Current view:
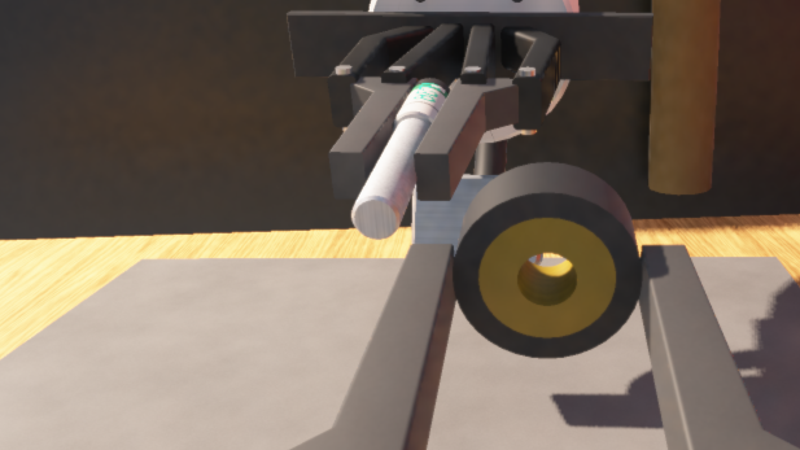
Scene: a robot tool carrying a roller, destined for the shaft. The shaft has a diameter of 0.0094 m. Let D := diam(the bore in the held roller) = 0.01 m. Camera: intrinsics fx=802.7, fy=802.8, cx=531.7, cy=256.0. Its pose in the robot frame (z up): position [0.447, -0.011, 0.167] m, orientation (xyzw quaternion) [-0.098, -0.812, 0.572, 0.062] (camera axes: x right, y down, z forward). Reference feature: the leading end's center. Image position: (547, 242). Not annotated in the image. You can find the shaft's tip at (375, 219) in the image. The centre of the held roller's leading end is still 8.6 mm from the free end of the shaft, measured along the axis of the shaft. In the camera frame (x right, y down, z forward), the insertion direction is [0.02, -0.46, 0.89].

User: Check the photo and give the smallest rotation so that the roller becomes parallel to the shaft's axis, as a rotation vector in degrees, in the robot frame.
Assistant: [0, 0, 0]
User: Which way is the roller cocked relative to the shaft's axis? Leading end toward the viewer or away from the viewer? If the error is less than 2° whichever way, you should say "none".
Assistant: none
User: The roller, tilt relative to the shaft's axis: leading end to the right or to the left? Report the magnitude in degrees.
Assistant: 0°
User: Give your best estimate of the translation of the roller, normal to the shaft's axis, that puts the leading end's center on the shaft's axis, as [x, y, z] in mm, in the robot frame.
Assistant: [31.9, -8.3, 0.8]
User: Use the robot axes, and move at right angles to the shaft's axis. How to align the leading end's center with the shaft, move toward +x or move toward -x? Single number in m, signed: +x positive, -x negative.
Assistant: 0.0319
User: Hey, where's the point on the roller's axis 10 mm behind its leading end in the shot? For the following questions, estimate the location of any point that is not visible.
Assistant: (547, 268)
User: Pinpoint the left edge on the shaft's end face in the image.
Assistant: (354, 214)
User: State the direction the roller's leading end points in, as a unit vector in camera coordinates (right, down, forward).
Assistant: [0.02, -0.46, 0.89]
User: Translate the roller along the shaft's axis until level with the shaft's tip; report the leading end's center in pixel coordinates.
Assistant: (547, 222)
